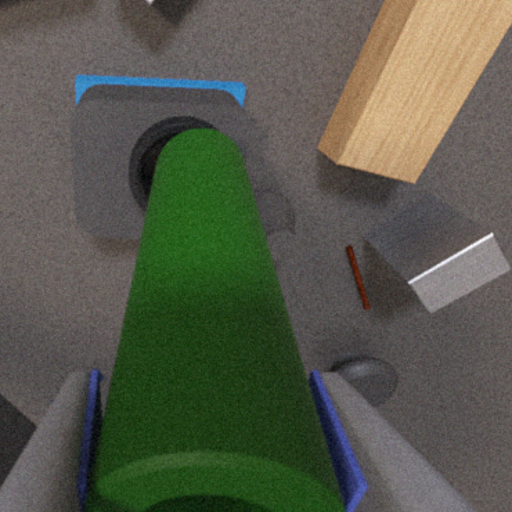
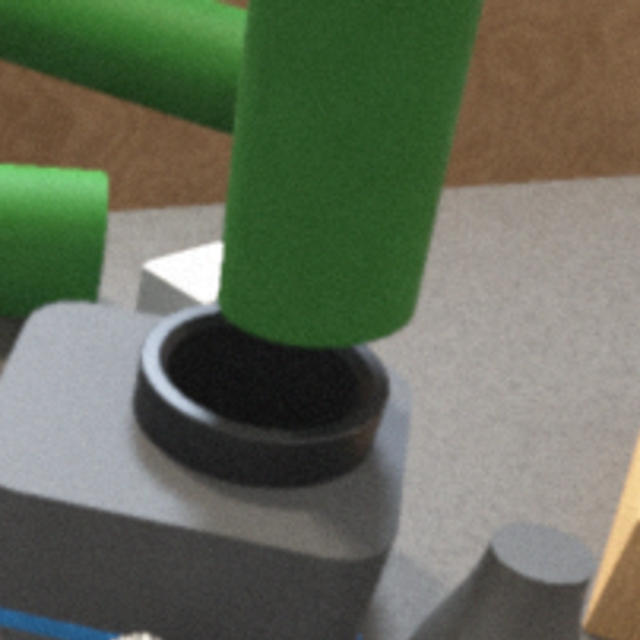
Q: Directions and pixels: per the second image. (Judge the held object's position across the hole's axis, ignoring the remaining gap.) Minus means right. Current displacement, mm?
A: -6 mm

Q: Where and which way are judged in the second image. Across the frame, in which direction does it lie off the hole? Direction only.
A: right

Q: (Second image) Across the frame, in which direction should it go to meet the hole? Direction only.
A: left

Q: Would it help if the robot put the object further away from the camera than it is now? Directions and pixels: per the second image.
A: No

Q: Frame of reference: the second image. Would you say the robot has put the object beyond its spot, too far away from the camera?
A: Yes

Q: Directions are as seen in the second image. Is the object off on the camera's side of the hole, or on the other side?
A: the other side

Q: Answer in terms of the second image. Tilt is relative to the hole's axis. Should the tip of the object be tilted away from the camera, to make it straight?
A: Yes

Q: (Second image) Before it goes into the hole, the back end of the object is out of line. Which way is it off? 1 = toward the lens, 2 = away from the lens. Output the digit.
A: 2

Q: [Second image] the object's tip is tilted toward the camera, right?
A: yes

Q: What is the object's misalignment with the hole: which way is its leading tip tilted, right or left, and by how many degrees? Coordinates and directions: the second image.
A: Right, 6 degrees

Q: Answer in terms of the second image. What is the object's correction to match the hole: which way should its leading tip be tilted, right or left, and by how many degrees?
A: Left, 6 degrees
